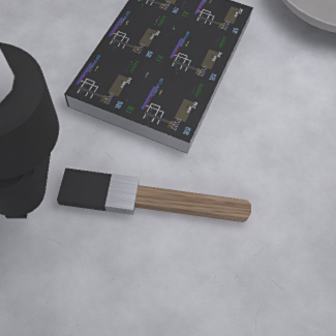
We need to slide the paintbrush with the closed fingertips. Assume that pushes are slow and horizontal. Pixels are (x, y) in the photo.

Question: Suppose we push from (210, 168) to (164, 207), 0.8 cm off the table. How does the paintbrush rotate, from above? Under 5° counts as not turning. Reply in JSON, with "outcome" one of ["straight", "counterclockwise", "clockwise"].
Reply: {"outcome": "clockwise"}
